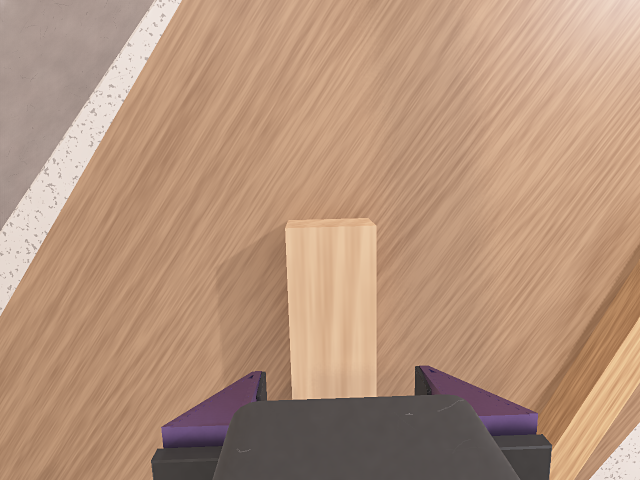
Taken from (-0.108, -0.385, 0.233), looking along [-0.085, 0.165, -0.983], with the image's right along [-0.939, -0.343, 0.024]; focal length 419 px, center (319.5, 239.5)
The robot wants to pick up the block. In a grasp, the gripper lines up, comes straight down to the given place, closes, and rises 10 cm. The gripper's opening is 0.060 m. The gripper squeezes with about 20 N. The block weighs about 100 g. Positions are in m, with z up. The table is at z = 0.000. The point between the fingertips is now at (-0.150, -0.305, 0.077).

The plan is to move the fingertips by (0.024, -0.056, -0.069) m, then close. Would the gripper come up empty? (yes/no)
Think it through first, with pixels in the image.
Open fingertips: (271, 217) and (382, 214)
Their height above the table: 0.009 m
Way in: clear.
The fingers overlap it by 0.020 m from their tips.
Width at the pads: 0.044 m
Once gripped, the pads press on it head-on.
Weight: about 100 g
Center of mass: (332, 340), 0.065 m horizontally from the middle of where it's gripped
The pads can hold that.
Answer: no
